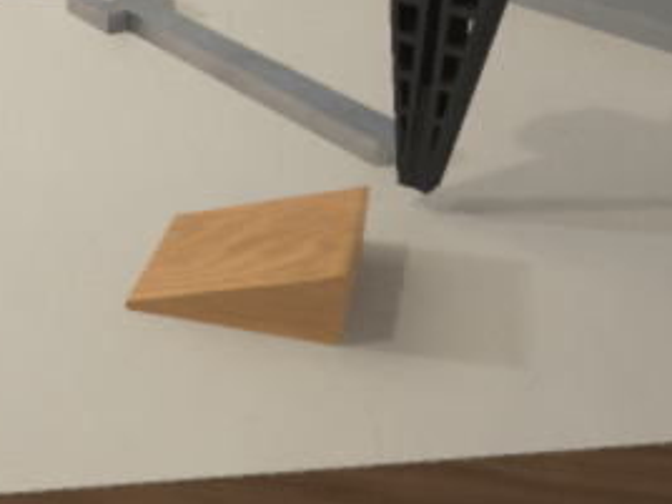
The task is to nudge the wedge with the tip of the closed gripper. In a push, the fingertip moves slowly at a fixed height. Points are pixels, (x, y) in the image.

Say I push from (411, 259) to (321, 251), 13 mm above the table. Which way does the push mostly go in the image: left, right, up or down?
left

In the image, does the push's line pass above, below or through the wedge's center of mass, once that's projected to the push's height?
Through it

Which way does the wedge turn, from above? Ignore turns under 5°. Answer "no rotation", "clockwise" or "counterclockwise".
no rotation
